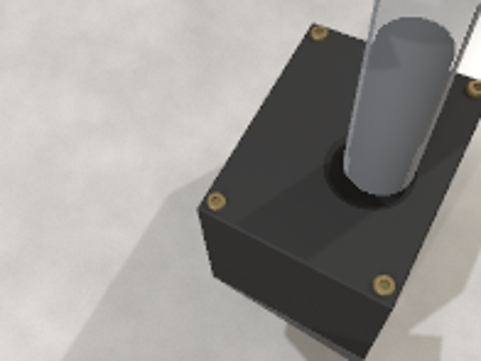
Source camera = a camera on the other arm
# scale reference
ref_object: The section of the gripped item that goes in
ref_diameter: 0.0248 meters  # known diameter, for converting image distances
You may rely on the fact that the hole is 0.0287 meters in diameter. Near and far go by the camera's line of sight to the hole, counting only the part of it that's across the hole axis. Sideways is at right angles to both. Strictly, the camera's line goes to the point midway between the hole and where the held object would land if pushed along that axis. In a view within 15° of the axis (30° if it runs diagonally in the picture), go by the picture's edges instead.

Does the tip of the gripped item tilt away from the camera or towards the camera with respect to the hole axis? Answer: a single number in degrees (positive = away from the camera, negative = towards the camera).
0

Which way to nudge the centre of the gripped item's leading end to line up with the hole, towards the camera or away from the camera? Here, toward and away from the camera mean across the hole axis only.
towards

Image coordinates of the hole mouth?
[369, 169]

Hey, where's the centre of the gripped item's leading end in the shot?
[378, 165]

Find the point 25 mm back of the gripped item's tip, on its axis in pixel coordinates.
[388, 131]

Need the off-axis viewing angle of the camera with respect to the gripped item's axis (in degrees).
29

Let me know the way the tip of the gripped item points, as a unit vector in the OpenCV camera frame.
[0.18, 0.51, 0.84]

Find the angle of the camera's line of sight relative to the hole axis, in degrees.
28

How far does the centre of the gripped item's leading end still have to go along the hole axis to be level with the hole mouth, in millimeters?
0.1 mm

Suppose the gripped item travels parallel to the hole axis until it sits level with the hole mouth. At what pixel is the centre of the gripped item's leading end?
[378, 165]

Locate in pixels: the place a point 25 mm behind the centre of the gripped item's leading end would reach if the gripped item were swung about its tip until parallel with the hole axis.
[388, 131]
